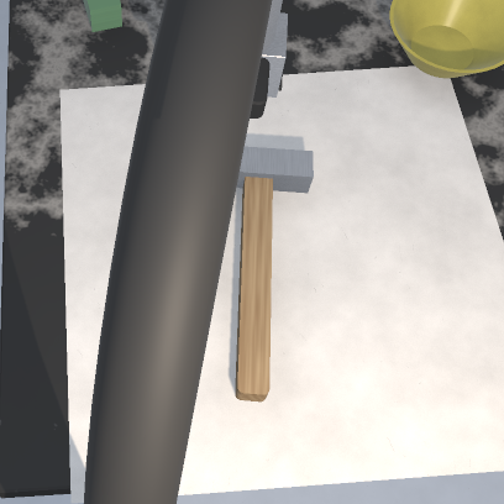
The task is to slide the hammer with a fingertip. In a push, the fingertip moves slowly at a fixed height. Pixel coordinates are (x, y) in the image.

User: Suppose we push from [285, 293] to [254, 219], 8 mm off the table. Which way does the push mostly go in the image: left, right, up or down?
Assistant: up

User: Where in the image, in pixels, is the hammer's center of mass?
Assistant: [261, 180]

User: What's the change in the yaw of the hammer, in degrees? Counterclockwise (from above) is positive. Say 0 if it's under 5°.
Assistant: -25
